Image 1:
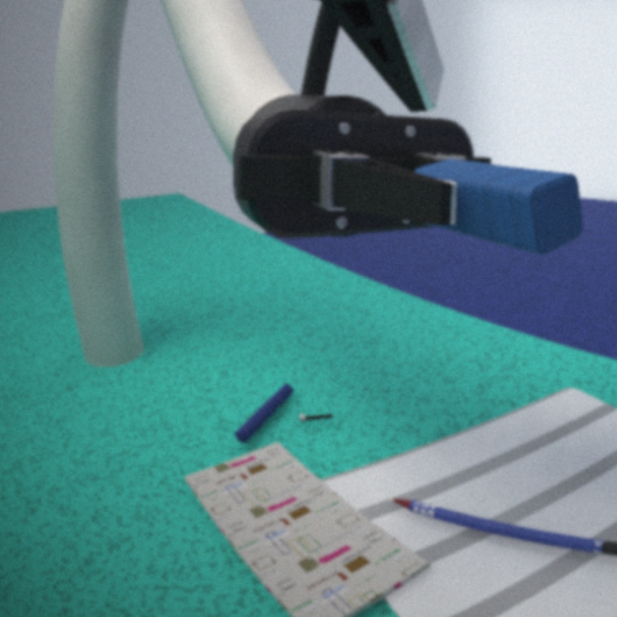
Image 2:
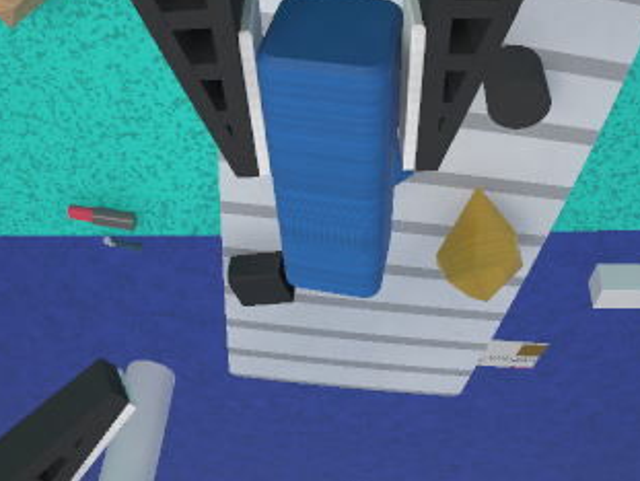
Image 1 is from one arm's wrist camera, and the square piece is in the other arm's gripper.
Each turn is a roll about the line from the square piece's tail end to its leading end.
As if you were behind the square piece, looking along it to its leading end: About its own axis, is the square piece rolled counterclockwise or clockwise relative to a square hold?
clockwise
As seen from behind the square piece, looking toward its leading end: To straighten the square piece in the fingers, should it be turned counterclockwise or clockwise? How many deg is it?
counterclockwise, 13°
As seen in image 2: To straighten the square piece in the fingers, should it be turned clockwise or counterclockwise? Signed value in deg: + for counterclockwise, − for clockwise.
13
